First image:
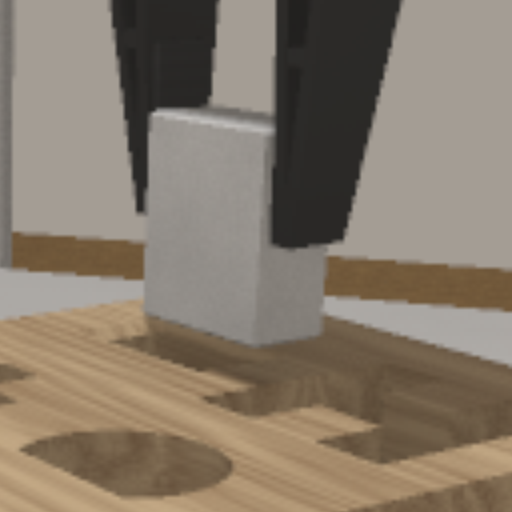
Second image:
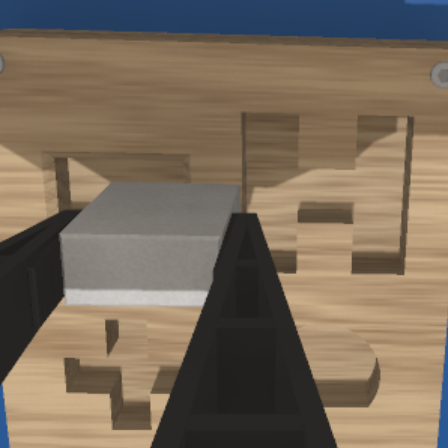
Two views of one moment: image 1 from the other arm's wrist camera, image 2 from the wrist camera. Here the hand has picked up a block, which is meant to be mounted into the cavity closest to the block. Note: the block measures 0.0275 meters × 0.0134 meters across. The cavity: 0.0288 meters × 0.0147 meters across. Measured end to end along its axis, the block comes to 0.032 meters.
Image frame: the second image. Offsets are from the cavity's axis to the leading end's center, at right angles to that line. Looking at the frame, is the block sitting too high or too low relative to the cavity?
Too low
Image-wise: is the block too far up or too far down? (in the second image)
Too far down
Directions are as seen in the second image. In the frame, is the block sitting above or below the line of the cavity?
Below
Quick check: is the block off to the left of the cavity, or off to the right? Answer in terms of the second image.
It's off to the right.
